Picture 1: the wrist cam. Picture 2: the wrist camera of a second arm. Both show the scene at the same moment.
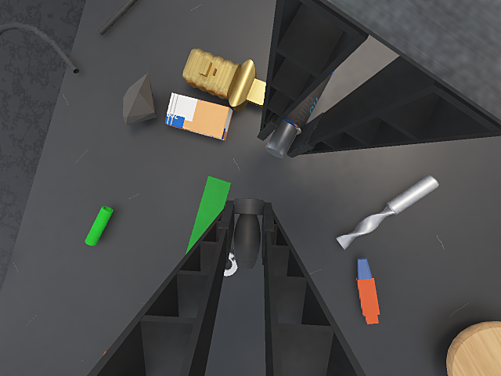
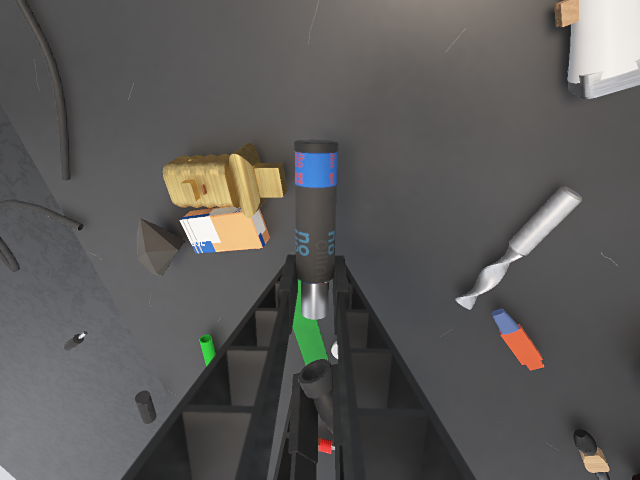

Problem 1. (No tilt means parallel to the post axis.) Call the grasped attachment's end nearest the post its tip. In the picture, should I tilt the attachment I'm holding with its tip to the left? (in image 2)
No
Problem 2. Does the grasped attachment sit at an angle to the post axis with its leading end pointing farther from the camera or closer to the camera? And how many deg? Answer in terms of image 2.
farther, 5°
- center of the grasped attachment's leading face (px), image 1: (249, 199)
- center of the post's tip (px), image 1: (274, 152)
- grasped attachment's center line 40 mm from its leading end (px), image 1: (245, 267)
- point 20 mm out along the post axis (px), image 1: (259, 180)
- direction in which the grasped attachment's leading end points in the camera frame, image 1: [0.05, -0.99, 0.12]
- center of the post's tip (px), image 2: (314, 312)
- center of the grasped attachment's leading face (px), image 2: (314, 370)
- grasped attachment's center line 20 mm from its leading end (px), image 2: (329, 401)
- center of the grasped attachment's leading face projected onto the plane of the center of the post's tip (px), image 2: (314, 313)
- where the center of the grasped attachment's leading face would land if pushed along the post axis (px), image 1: (274, 152)
